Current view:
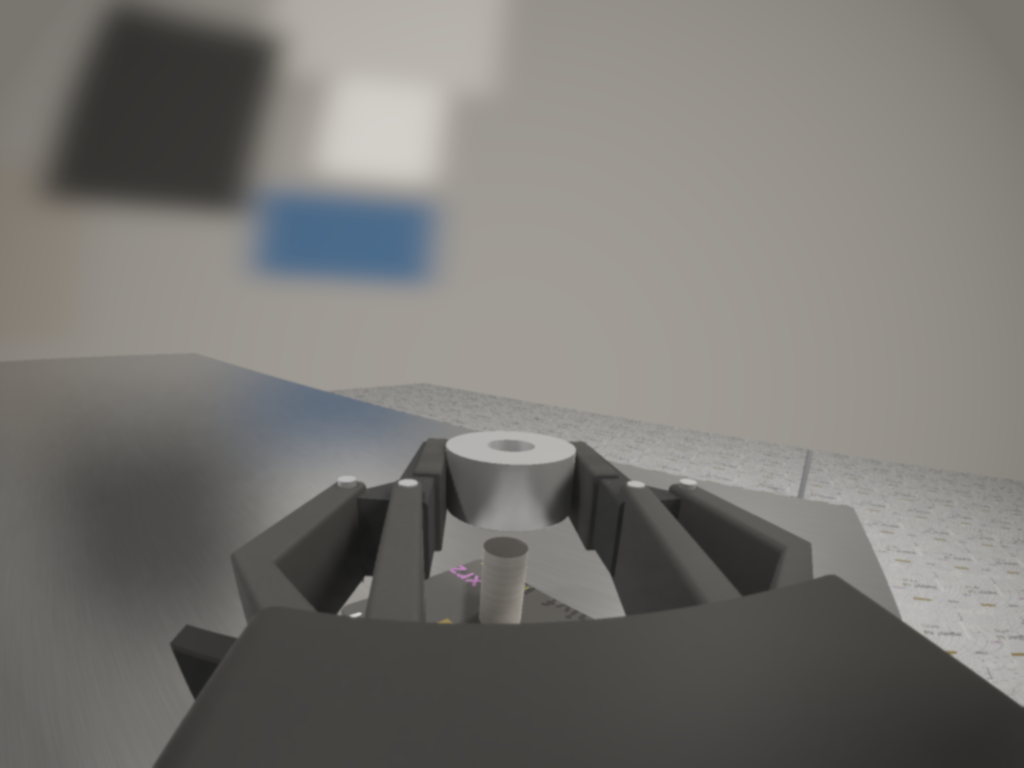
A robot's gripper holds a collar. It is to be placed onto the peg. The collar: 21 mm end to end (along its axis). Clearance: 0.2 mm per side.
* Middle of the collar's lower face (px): (508, 505)
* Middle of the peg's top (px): (505, 546)
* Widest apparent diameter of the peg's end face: 45 px
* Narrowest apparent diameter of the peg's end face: 21 px
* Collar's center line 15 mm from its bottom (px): (510, 463)
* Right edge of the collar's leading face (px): (570, 507)
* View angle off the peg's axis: 62 deg
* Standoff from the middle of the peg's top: 14.4 mm
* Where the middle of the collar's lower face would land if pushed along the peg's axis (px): (505, 542)
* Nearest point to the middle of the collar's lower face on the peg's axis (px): (508, 509)

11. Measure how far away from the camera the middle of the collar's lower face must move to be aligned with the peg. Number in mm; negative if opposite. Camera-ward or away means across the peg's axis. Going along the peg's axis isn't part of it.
-3.4

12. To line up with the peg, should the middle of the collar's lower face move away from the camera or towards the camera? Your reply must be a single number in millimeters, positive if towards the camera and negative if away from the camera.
3.4

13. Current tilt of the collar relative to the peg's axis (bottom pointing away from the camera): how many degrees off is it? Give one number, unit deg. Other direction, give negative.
0

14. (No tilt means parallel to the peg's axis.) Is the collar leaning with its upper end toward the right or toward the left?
Its upper end is leaning toward the left.
